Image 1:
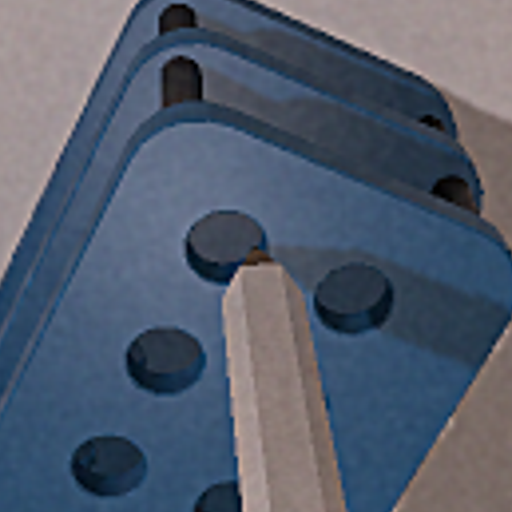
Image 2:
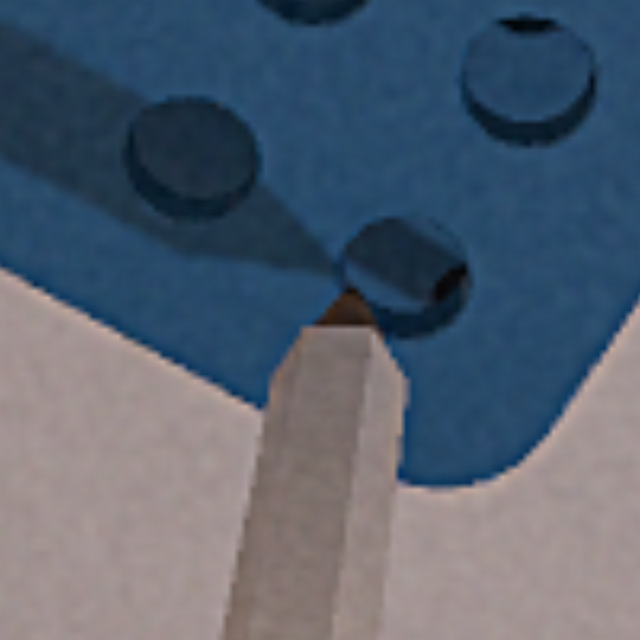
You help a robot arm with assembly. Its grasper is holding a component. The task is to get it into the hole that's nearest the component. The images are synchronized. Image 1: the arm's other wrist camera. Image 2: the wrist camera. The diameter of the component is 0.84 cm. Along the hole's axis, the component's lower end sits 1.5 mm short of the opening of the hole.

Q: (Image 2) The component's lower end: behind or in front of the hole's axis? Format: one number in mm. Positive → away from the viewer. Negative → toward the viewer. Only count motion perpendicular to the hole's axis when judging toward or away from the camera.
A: 0.7
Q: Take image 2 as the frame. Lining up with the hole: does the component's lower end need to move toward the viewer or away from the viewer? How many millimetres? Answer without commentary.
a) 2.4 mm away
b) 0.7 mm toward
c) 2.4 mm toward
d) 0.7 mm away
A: b
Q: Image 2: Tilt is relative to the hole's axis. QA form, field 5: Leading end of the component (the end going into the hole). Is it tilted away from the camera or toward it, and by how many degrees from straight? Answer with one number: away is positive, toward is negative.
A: -3°
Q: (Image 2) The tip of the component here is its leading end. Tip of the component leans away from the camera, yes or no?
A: No
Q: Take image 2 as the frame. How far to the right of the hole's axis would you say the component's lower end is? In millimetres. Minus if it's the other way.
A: -3.1
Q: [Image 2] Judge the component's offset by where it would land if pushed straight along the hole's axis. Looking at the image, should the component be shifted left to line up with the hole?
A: No
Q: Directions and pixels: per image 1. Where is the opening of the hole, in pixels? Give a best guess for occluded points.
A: (226, 248)
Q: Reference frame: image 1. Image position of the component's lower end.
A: (255, 249)
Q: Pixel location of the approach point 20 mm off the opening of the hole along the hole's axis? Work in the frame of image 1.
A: (235, 338)
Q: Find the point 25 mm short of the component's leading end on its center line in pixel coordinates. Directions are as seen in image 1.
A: (270, 353)
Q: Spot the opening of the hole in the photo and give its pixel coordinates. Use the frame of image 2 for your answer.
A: (401, 279)
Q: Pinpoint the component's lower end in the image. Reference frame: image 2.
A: (353, 291)
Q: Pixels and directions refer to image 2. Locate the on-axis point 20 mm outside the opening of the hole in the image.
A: (384, 410)
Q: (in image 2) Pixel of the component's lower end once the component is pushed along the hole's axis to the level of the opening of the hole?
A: (354, 282)
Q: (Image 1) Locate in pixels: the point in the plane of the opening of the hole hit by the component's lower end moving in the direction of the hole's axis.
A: (254, 243)
